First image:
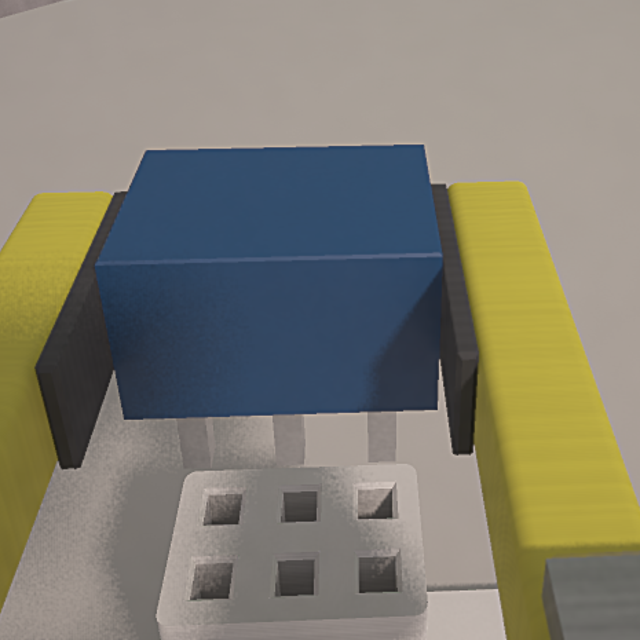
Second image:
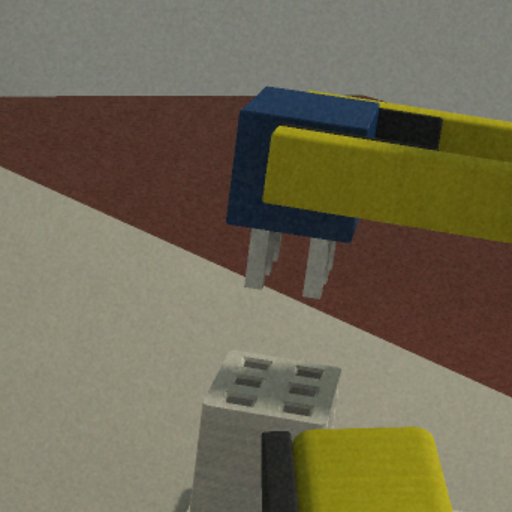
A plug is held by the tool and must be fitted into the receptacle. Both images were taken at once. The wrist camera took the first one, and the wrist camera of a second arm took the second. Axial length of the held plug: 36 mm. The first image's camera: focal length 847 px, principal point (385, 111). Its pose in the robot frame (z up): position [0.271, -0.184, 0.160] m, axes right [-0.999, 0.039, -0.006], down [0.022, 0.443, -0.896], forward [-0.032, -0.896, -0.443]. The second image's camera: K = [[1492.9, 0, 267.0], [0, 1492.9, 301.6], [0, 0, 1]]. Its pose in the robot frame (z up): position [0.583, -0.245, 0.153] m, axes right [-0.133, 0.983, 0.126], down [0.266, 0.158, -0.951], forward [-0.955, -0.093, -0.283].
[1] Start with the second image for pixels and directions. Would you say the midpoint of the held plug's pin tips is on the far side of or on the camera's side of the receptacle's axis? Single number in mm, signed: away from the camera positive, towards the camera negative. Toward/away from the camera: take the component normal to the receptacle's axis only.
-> 0.8
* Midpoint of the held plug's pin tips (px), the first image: (293, 419)
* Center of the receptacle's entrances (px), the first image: (297, 537)
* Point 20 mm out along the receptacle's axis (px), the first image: (289, 441)
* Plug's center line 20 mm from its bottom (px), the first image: (285, 304)
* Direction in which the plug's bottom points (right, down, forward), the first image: [0.00, 0.90, 0.44]
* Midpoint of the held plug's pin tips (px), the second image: (290, 276)
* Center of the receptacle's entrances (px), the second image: (275, 385)
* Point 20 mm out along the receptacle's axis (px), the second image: (287, 296)
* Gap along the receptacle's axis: 24.2 mm
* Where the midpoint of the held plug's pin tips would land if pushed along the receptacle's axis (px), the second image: (275, 383)
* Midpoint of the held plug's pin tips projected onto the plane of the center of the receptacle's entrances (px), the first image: (302, 536)
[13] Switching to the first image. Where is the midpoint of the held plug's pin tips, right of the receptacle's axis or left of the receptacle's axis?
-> Right
